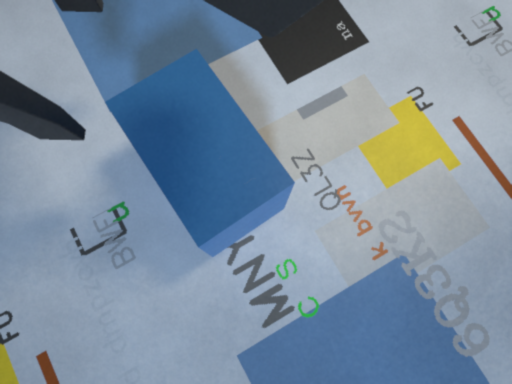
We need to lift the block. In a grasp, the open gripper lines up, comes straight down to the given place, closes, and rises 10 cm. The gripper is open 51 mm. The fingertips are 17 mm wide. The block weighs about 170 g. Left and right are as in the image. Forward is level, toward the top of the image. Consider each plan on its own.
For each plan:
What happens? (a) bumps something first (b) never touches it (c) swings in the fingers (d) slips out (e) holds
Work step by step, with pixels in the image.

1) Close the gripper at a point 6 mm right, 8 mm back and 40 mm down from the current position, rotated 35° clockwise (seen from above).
Open fingertips: (86, 169) and (155, 90)
Their height above the table: 31 mm
Way in: a finger hits the block at (157, 72).
Answer: a

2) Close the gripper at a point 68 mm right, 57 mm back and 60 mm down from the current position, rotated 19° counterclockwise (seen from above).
Open fingertips: (233, 188) and (262, 283)
Their height above the table: 10 mm
Way in: a finger hits the block at (246, 154).
Answer: a
